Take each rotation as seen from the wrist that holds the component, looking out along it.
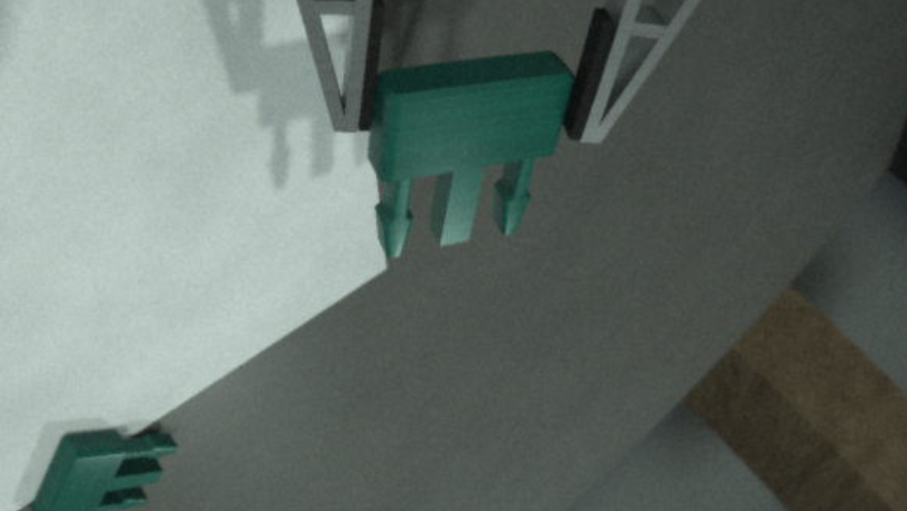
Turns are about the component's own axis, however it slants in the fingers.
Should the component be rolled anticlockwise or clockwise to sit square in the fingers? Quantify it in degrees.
clockwise, 14 deg

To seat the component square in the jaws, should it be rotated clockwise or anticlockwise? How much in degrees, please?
clockwise, 14 deg
